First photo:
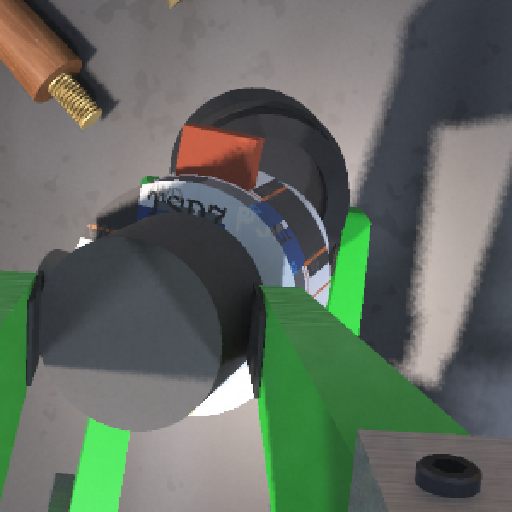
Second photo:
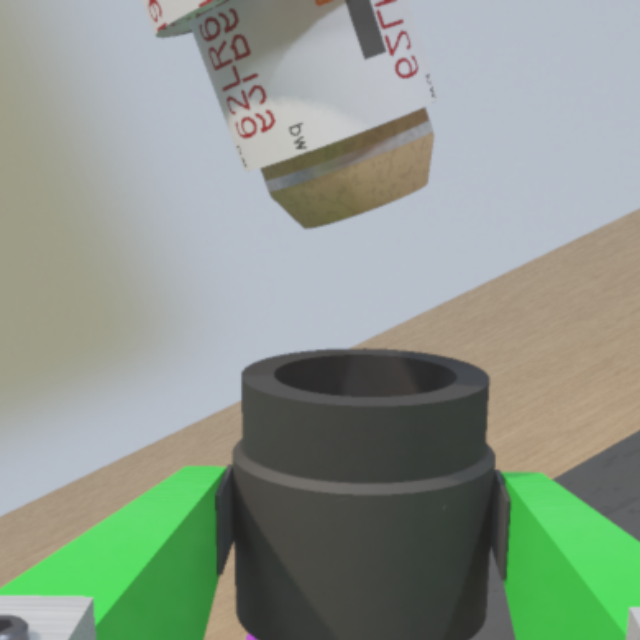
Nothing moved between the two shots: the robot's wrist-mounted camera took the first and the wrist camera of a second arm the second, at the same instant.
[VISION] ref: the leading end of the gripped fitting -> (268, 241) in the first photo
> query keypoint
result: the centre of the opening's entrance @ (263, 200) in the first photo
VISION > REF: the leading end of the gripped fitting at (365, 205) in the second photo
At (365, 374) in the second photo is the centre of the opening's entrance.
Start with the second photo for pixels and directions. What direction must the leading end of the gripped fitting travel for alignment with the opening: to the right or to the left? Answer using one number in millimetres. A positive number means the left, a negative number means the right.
-0.4

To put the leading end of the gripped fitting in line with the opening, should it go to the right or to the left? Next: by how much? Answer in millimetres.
right, 0.4 mm

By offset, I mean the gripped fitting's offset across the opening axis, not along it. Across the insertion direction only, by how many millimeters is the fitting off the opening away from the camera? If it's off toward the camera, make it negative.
-3.1 mm

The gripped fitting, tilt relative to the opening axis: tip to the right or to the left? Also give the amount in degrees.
right, 20.4°
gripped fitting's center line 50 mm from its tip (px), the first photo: (180, 299)
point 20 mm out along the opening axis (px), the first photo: (271, 220)
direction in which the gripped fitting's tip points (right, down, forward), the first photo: [0.37, -0.22, 0.90]
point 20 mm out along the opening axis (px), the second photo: (367, 234)
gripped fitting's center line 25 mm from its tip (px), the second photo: (300, 17)
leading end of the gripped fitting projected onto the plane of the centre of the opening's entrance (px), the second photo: (362, 379)
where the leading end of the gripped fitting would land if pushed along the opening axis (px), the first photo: (259, 214)

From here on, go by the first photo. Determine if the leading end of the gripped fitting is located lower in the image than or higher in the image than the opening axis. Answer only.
lower

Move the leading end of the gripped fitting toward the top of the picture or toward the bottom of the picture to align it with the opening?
up
